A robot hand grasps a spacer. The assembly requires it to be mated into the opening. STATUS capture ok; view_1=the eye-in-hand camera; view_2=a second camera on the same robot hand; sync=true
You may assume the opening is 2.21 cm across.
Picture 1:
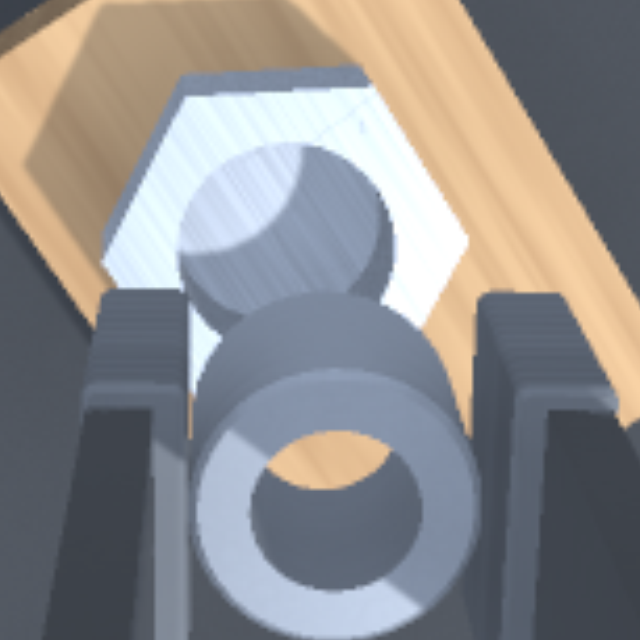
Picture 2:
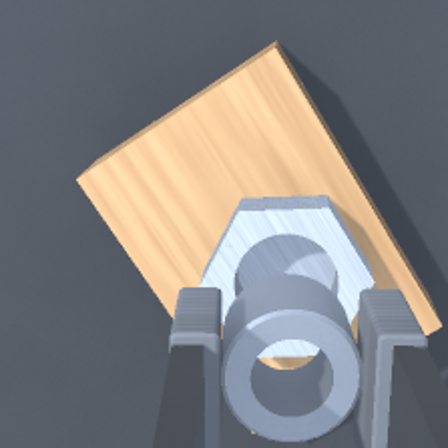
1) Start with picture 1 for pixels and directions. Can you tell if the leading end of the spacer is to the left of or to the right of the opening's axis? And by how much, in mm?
left, 1.1 mm

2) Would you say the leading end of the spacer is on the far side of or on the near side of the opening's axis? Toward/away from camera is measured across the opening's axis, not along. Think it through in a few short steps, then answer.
Picture 1: leading end at [323, 418], opening at [286, 251]
Picture 2: leading end at [286, 335], opening at [286, 285]
Let g be the gap along the axis, d the offset away from picture 1's camera, and s the offset to the right in picture 1
s ≈ -1.1 mm
In picture 1 it looks 14.0 mm out along the axis: 0.25 g + 0.97 d + 0.01 s = 14.0
In picture 2 it looks 8.5 mm out along the axis: 0.28 g - 0.92 d + 0.27 s = 8.5
Solving: g = 42.7 mm, d = 3.4 mm
Answer: far side
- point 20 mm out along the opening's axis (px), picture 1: [302, 304]
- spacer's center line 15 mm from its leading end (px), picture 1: [332, 483]
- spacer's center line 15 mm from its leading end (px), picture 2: [290, 365]
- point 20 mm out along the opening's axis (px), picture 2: [285, 314]
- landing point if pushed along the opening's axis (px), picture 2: [286, 268]
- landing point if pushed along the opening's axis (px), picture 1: [285, 286]

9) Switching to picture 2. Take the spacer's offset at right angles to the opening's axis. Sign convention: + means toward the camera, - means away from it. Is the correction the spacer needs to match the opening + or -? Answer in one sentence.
The correction is -.
